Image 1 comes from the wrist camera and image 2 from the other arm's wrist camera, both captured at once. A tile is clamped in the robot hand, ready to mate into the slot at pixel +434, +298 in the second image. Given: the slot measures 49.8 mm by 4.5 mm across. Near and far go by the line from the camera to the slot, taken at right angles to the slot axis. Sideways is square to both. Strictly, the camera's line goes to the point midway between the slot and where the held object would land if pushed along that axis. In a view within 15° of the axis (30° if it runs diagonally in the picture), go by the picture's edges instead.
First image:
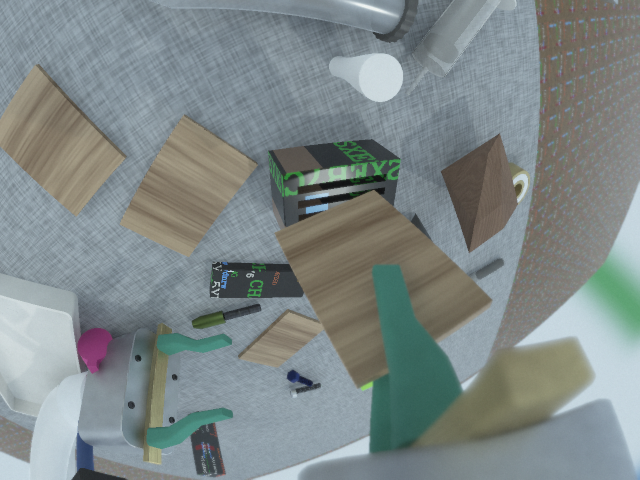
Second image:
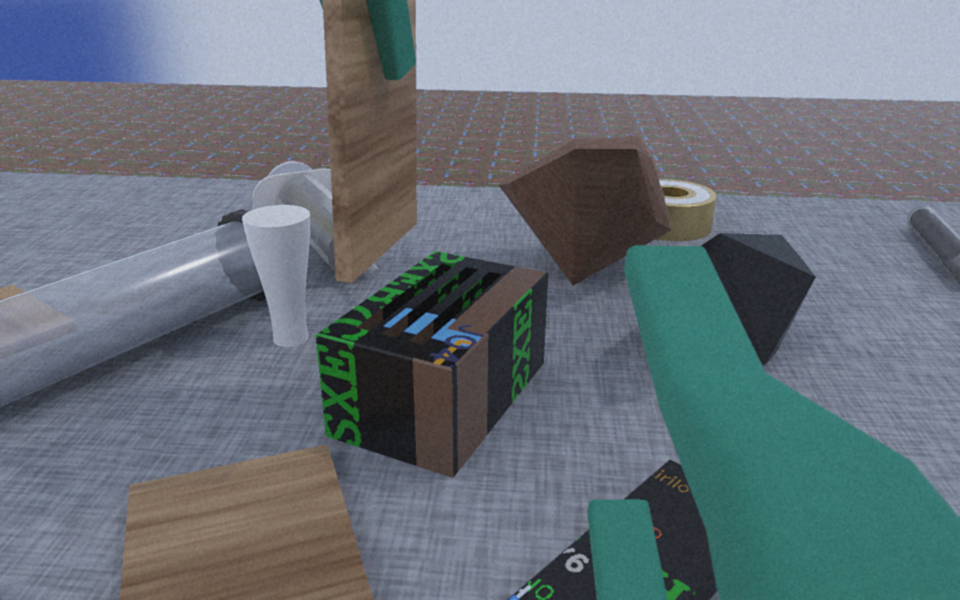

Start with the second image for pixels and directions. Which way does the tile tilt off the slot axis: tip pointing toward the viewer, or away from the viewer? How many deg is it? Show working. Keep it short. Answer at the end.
If it were straight, the tile would be seen about 68° from end-on
It's seen about 71° from end-on
Its rear end leans 71 - 68 = 3° away from the viewer, so its tip points toward the viewer
Answer: toward, 3°
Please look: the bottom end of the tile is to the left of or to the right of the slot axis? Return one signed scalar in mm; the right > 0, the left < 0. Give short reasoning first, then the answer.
Tip at (380, 249), slot at (434, 298)
Gap along the axis ≈ 20.6 mm
Pushed straight in, it lands at (384, 319)
Its miss has a component of 50.5 px to the left
Scale that way ≈ 3.55 px/mm
Offset = 50.5 / 3.55 = 14.2 mm
Answer: -14.2
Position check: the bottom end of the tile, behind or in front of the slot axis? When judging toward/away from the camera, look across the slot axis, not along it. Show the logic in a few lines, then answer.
The second image: tip at (380, 249), slot at (434, 298)
The first image: tip at (326, 213), slot at (343, 197)
Let g be the gap along the axis, d the offset away from the second image's camera, and s the offset to the right in the second image
s ≈ -14.2 mm
In the second image it looks 13.2 mm out along the axis: 0.9 g + 0.44 d + 0.02 s = 13.2
In the first image it looks -10.4 mm across the axis (right is positive): 1.0 d - 0.08 s = -10.4
Solving: g = 20.6 mm, d = -11.5 mm
Answer: in front
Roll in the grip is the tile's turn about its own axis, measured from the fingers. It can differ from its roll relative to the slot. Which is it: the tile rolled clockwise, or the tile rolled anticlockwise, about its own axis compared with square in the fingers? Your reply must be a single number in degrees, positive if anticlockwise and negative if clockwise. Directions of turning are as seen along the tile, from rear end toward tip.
13
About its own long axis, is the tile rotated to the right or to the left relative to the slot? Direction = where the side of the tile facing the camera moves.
right
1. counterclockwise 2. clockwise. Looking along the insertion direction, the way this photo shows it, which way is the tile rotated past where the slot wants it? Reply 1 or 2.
1
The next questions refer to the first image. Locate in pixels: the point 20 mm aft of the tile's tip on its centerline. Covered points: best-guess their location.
(347, 238)
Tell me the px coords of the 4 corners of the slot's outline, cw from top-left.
(297, 201), (385, 187), (384, 194), (298, 208)
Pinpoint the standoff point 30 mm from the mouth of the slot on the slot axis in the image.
(369, 229)
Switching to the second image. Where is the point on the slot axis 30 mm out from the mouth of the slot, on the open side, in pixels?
(432, 200)
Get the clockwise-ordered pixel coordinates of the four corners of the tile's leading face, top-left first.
(335, 281), (403, 223), (416, 224), (352, 283)
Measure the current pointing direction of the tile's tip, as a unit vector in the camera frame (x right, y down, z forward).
[-0.03, 0.92, 0.38]
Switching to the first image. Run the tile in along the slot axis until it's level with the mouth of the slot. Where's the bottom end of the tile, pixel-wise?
(312, 192)
